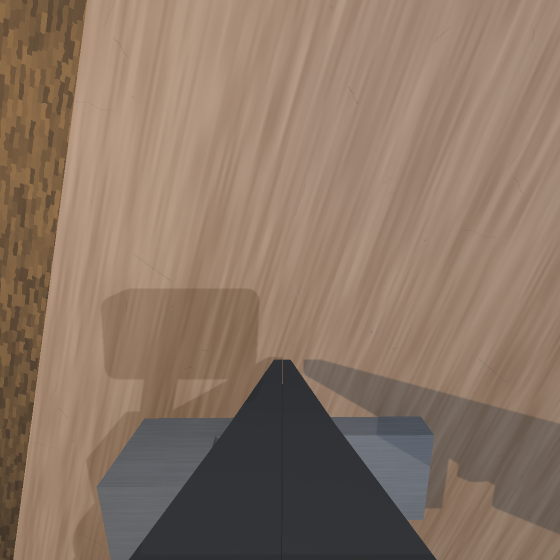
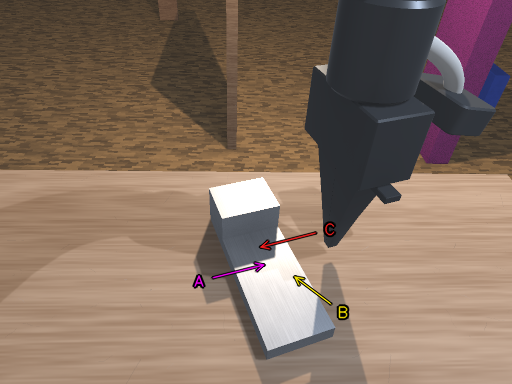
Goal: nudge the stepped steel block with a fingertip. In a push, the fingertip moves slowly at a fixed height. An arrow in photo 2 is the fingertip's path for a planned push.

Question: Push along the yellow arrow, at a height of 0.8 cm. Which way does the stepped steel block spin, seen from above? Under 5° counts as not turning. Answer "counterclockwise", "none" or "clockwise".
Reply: clockwise
